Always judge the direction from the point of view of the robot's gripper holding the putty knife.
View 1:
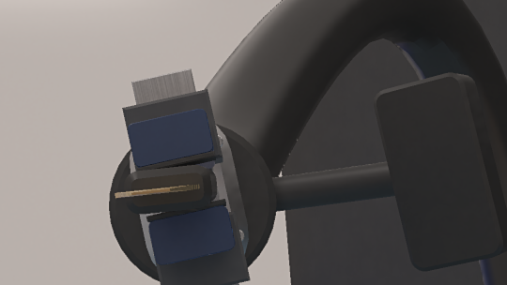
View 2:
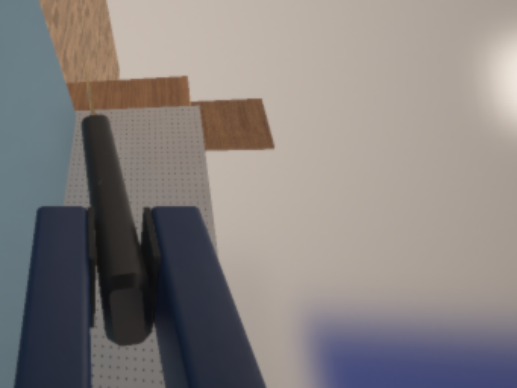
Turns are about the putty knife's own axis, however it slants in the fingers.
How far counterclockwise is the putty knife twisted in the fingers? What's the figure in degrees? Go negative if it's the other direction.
6.7
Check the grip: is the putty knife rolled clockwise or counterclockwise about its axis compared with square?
Counterclockwise
